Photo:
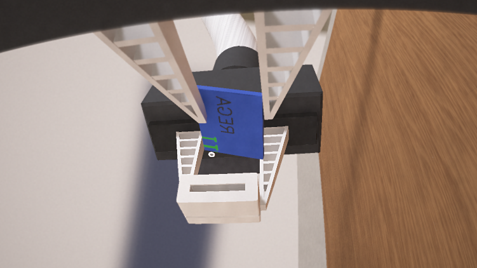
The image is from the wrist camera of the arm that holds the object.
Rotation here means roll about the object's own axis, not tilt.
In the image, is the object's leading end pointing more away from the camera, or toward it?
away
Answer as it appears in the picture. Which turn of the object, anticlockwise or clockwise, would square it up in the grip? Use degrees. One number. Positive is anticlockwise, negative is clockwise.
13
